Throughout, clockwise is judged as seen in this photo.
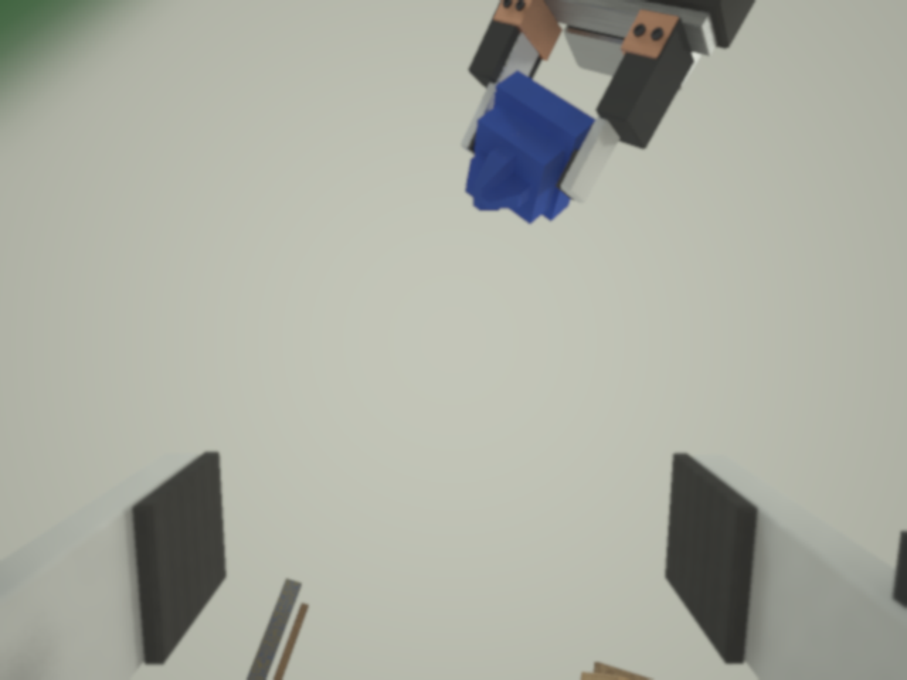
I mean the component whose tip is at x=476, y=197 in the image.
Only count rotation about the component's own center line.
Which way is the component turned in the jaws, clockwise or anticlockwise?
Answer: Clockwise

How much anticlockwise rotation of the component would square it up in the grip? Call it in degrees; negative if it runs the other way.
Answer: 15
